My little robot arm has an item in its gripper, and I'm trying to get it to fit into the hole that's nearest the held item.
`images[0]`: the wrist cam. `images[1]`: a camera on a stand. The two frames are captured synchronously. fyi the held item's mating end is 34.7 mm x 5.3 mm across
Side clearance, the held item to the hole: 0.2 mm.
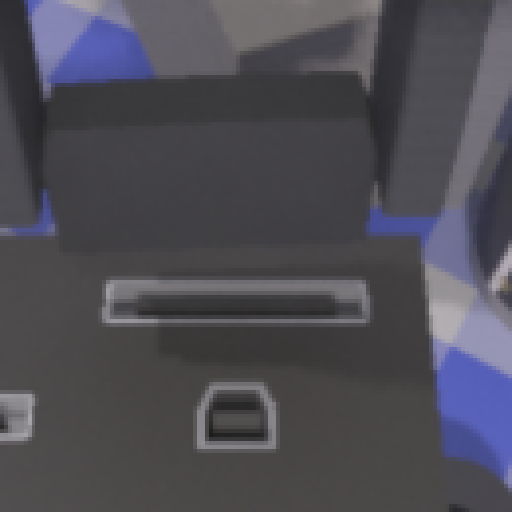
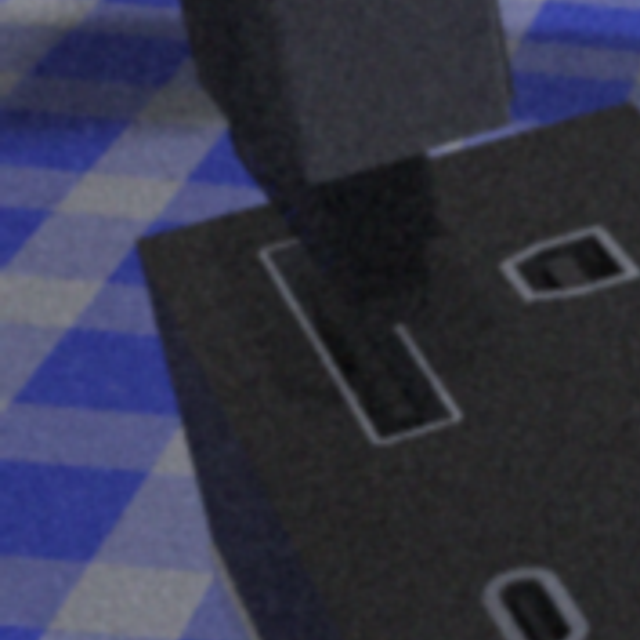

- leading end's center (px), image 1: (214, 253)
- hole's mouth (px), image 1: (236, 301)
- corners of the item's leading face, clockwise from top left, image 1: (81, 242), (346, 232), (350, 265), (79, 275)
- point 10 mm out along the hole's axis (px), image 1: (236, 259)
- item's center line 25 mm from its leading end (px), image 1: (207, 120)
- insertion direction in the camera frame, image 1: [0.02, 0.47, 0.88]
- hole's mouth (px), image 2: (354, 330)
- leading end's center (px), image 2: (331, 231)
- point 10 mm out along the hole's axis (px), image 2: (330, 219)
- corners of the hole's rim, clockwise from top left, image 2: (264, 252), (332, 232), (455, 418), (380, 442)
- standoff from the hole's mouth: 10.4 mm
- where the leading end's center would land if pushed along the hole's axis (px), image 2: (356, 348)
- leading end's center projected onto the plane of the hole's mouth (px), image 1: (215, 297)
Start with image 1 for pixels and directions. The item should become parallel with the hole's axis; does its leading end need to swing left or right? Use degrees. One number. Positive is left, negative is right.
+0.6
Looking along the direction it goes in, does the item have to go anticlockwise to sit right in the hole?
No
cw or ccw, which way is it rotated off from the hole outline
ccw
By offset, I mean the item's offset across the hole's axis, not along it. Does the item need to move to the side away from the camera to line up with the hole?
No
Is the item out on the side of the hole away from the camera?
Yes
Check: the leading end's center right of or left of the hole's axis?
left
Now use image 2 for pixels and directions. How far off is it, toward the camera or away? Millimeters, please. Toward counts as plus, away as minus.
+2.9 mm
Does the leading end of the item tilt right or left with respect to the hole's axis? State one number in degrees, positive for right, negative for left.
-0.1
